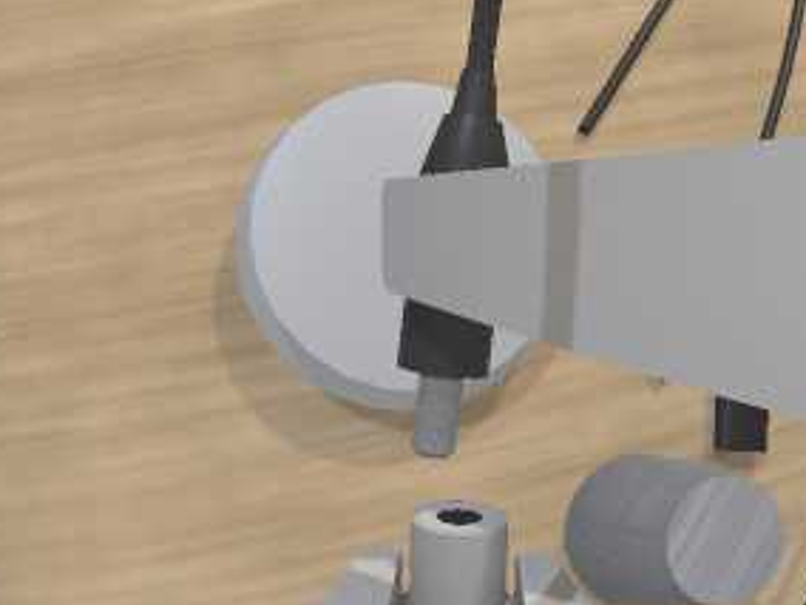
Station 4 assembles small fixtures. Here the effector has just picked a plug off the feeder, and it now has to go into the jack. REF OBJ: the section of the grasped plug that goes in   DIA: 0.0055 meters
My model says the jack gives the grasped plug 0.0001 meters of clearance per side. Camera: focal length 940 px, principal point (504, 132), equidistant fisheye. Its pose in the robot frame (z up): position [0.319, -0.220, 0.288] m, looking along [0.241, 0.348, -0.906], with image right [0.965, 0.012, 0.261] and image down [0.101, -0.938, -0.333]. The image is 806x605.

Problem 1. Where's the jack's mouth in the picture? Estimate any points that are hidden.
(459, 517)
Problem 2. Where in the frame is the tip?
(432, 455)
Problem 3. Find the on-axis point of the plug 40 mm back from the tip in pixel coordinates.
(470, 136)
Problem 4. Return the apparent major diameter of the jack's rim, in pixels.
46 px
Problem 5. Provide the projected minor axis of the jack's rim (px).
16 px
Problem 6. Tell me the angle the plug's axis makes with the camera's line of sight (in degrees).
76°
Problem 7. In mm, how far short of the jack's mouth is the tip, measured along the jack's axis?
8 mm
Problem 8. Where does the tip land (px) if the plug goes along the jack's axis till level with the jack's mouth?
(431, 513)
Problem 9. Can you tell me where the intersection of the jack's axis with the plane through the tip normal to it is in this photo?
(460, 457)
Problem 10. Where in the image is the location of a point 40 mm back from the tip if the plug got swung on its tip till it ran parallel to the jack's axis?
(441, 133)
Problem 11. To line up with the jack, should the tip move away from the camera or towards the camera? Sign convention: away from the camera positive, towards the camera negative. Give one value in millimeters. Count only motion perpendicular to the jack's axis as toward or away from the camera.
-1
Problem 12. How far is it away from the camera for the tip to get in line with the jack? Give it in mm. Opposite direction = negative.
-1
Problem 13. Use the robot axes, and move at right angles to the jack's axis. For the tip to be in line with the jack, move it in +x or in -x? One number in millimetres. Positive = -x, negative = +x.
-3
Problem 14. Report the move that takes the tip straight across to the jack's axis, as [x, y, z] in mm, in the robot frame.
[3.3, -0.3, 1.5]
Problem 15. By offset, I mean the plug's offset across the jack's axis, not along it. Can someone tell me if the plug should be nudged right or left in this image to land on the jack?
It should be nudged right.
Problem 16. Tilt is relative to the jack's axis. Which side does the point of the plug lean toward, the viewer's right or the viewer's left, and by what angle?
The viewer's left, 5°
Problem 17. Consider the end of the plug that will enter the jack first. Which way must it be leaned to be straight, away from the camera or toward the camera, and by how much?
Away from the camera, 3°
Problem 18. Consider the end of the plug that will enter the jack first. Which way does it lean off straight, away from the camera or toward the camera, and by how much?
Toward the camera, 3°
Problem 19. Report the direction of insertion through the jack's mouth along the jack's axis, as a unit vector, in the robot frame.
[0.06, -0.95, -0.31]
